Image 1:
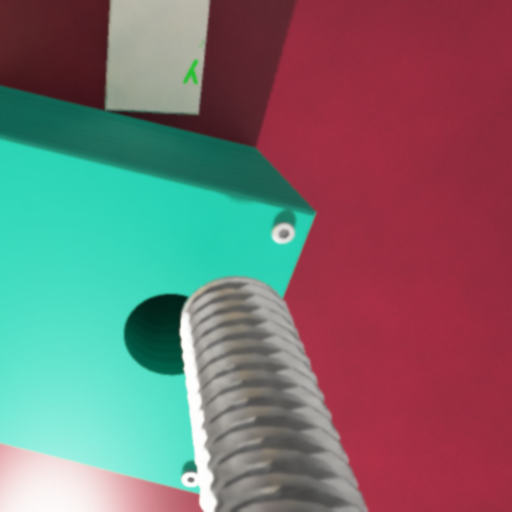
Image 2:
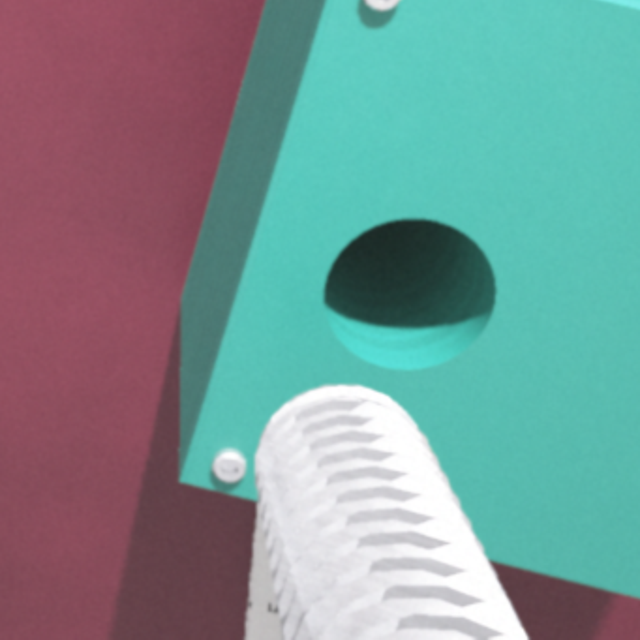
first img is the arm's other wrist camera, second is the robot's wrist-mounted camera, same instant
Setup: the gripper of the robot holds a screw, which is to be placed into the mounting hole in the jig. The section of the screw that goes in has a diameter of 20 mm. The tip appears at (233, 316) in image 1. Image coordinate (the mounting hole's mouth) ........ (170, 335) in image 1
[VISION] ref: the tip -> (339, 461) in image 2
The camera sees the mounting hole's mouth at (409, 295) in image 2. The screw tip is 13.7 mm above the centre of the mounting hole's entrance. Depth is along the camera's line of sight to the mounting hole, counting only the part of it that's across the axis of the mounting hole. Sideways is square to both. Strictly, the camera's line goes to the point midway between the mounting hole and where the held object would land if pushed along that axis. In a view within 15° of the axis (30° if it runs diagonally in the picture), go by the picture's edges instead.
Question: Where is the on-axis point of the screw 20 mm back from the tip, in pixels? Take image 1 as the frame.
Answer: (254, 403)
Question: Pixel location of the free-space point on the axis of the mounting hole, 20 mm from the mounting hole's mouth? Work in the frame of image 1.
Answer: (180, 399)
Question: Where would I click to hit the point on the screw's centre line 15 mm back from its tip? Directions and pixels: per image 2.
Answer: (368, 547)
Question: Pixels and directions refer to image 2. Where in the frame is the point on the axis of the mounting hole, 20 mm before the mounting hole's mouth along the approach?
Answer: (454, 392)
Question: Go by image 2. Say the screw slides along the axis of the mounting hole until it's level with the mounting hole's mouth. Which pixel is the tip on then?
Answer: (322, 389)
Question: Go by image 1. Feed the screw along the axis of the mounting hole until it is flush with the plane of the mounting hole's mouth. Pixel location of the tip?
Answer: (220, 280)
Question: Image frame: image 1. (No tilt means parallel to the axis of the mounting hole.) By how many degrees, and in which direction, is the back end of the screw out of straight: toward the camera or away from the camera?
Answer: 6°, away from the camera
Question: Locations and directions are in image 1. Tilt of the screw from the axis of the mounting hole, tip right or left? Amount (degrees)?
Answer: 3° right
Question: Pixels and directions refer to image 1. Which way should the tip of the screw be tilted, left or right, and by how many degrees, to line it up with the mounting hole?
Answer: Left, 3 degrees
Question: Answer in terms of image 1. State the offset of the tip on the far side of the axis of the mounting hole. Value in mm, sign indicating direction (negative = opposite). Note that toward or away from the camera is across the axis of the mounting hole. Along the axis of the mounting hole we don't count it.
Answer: -11.0
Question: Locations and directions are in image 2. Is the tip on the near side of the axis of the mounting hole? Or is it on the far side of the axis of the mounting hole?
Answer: far side
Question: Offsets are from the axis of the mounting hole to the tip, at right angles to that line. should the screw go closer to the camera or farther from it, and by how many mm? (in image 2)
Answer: closer to the camera, 9.7 mm
